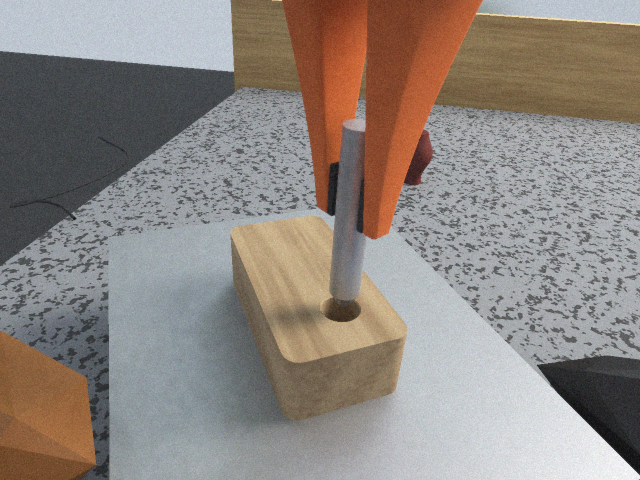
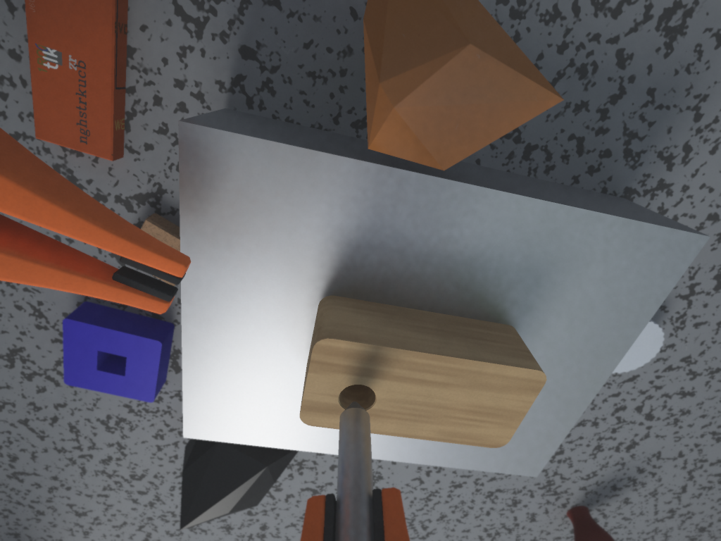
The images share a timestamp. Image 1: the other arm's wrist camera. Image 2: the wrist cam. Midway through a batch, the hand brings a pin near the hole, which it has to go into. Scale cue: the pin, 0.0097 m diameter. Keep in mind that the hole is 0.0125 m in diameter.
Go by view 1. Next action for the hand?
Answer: It's lined up and straight, so push it straight in.
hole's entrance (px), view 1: [340, 308]
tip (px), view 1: [343, 304]
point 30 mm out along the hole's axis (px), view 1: [347, 227]
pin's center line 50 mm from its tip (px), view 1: [358, 156]
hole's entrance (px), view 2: [357, 398]
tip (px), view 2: [354, 403]
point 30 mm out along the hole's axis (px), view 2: [359, 487]
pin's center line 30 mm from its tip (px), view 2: [355, 495]
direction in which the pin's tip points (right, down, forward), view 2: [-0.02, -0.47, 0.88]
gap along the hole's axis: 1.9 mm
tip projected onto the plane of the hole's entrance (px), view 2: [354, 399]
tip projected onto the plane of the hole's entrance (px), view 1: [342, 309]
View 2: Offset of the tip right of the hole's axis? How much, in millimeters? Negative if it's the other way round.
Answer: -0.9
